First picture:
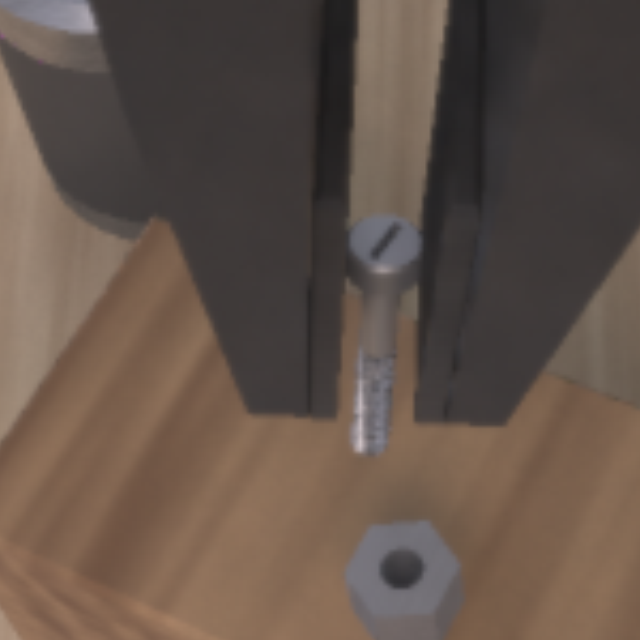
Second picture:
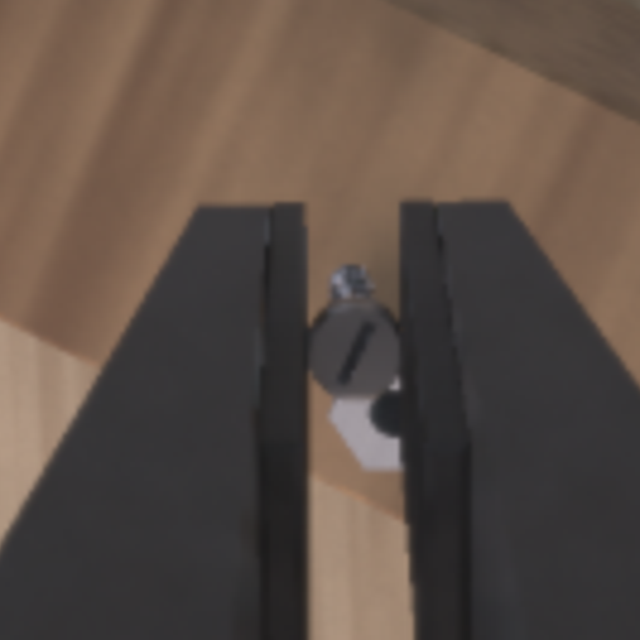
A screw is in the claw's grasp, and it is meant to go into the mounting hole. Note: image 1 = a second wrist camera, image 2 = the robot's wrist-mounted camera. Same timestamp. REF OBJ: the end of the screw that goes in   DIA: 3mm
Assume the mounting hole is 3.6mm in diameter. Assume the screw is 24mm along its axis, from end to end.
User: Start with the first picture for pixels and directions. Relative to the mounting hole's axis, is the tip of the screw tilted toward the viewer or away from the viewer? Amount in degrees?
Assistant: 7° toward

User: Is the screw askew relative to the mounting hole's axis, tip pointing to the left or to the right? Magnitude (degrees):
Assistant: 9° left

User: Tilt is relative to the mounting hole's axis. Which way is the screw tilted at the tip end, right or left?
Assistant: Left

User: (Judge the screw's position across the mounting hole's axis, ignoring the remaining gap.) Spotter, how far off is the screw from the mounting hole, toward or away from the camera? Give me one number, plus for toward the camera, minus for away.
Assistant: -10.3 mm

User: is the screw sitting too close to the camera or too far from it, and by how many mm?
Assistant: too far from the camera, 10.3 mm

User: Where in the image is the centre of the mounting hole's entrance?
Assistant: x=401, y=568

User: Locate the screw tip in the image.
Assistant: x=370, y=441

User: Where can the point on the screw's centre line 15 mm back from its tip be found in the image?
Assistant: x=379, y=321

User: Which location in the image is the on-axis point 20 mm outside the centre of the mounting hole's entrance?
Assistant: x=379, y=448

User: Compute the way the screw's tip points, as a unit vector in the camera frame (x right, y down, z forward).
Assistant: [-0.05, 0.61, 0.79]

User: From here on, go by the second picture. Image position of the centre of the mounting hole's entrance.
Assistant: x=393, y=413

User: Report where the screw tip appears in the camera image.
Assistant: x=350, y=285

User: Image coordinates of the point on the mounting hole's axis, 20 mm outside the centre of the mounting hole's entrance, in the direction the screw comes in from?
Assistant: x=361, y=534

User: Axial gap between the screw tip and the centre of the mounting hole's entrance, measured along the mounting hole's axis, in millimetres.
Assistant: 2.7 mm

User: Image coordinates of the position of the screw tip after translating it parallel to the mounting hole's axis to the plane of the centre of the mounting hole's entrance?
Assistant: x=355, y=273

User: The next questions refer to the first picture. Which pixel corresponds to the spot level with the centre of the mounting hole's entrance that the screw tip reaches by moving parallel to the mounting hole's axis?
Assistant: x=373, y=457

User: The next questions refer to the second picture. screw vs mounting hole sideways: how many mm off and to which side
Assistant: 5.5 mm, left

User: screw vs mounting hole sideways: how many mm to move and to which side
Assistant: 5.5 mm, right
